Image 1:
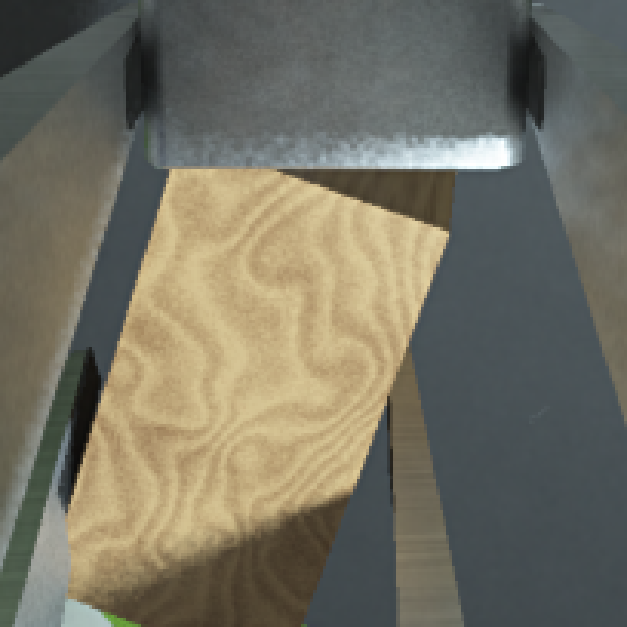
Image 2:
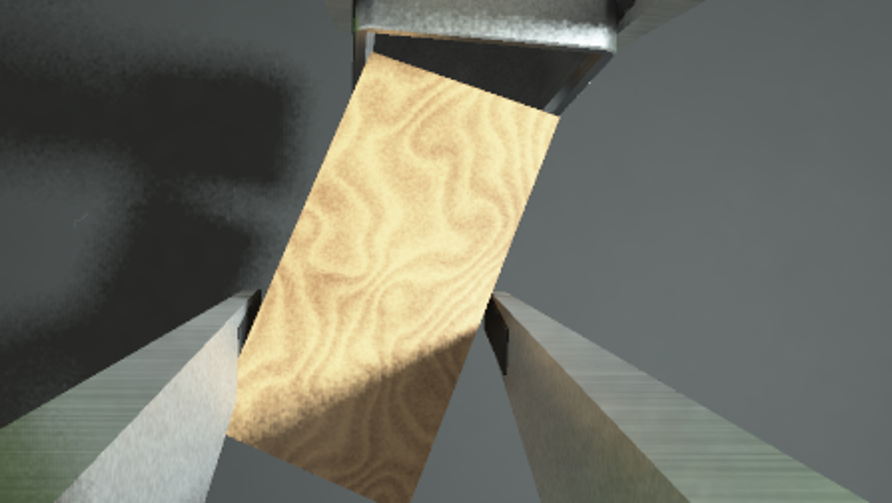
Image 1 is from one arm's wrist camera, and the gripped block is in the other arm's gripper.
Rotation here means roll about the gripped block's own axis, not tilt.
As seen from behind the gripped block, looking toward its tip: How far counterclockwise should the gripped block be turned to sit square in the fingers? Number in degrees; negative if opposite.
-6

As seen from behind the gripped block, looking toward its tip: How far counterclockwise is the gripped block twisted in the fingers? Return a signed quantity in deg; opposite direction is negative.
6
